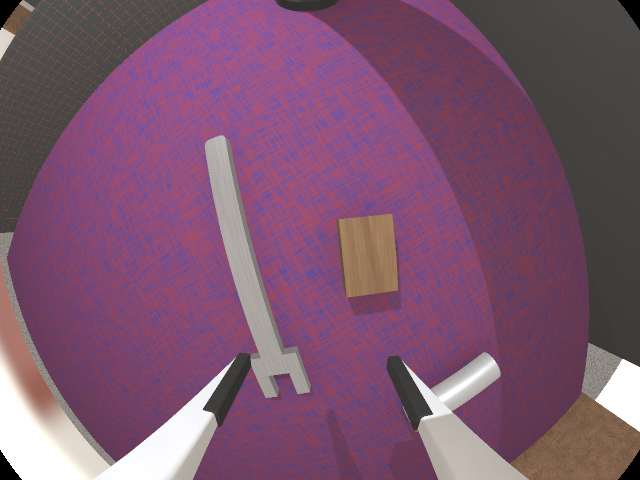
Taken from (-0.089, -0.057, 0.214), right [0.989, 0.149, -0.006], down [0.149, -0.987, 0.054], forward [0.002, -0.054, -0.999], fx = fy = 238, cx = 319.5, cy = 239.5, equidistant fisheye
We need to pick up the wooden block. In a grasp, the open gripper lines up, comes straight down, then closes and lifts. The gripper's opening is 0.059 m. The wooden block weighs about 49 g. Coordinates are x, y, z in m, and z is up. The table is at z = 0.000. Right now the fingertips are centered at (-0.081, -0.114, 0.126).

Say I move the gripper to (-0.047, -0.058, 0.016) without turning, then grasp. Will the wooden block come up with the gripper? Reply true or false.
true

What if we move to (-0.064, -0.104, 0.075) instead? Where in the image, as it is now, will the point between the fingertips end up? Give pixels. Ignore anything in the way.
(349, 309)

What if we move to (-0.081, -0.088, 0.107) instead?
(327, 296)

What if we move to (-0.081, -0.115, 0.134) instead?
(317, 378)

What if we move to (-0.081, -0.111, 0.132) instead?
(319, 367)

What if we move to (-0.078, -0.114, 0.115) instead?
(326, 352)

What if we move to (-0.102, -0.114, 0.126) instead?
(270, 356)

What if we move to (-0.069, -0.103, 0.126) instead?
(351, 346)

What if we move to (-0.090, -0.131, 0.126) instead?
(293, 391)
